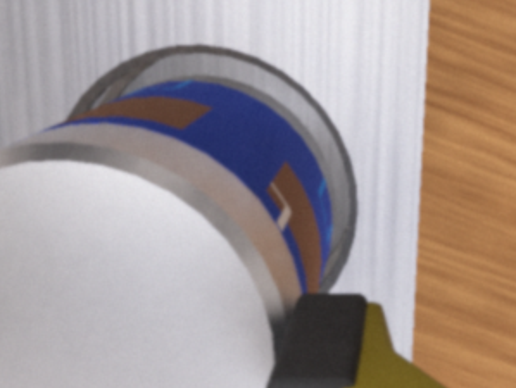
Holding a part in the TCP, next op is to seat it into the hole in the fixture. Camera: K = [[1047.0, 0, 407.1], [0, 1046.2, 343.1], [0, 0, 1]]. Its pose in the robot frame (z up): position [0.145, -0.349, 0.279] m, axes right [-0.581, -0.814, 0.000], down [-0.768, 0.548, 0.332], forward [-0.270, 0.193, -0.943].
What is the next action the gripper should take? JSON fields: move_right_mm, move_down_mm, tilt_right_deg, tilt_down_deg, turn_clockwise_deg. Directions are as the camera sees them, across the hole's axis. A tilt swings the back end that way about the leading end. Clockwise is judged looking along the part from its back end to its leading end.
{"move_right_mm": -1.4, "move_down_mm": 0.0, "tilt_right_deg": 0, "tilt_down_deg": 0, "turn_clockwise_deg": 0}

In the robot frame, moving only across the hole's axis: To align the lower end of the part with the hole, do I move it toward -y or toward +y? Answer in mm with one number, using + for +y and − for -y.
+1

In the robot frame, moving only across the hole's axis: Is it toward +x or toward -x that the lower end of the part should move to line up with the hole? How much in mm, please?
+x, 1 mm

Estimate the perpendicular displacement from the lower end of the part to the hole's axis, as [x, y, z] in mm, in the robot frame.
[0.8, 1.1, 0.0]

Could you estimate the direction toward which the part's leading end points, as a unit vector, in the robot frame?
[0.00, 0.00, -1.00]

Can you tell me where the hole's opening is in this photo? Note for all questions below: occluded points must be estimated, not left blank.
[204, 203]

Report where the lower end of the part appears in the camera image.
[208, 205]

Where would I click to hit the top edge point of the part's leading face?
[201, 84]

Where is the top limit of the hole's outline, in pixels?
[194, 54]

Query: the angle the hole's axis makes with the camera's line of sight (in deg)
16°

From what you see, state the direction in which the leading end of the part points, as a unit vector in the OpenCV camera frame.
[0.00, -0.33, 0.94]

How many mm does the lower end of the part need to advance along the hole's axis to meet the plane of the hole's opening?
2 mm

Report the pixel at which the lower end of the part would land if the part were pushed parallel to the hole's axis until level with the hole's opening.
[210, 203]
